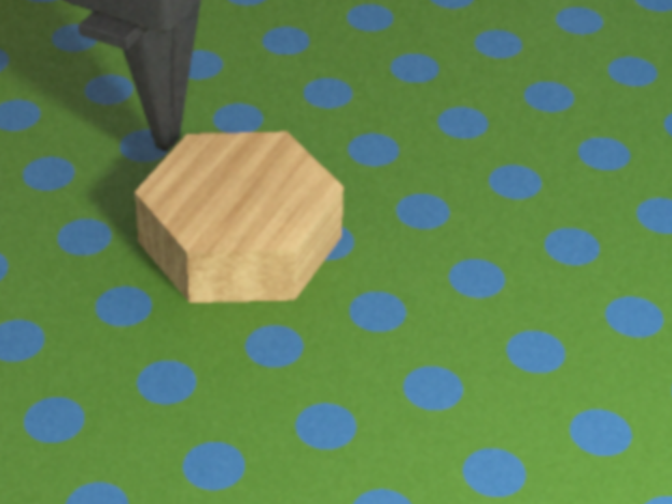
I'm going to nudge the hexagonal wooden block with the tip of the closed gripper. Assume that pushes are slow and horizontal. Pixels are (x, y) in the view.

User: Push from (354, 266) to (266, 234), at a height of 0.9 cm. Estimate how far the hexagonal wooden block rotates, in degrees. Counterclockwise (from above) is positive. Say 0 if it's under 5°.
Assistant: 0
